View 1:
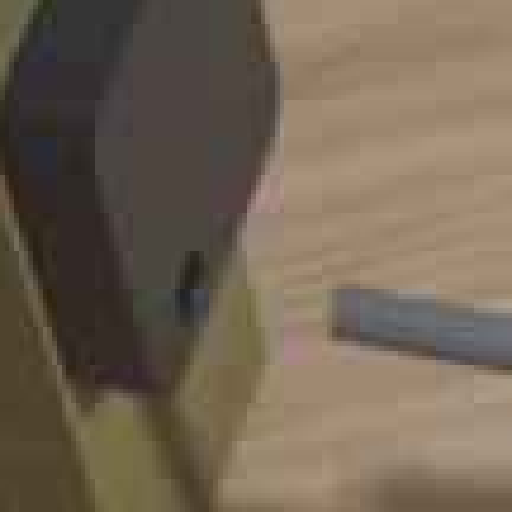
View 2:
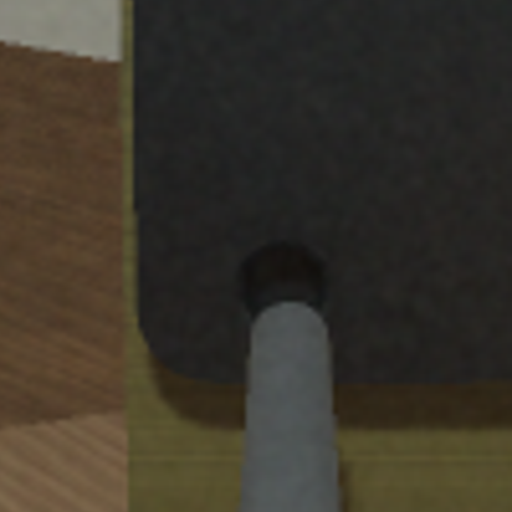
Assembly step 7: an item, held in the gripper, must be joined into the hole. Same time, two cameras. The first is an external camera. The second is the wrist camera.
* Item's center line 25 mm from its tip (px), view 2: (289, 402)
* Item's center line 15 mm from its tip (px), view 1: (434, 330)
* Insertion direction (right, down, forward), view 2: [0.00, -0.22, 0.98]
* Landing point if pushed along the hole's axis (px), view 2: (289, 293)
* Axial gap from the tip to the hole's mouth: 2.26 cm
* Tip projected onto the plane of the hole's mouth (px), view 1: (193, 284)
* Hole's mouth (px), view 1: (191, 286)
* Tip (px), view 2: (289, 340)
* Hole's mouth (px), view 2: (284, 291)
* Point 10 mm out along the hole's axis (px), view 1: (255, 298)
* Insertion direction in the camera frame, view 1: [-0.95, -0.18, 0.24]

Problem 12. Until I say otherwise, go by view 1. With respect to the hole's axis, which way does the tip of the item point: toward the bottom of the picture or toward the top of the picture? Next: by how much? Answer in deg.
0°
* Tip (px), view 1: (337, 311)

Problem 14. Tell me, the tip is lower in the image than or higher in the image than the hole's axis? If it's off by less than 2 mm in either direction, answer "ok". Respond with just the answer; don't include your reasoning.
ok

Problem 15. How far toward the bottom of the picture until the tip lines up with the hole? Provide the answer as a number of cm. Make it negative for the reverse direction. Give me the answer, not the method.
0.04
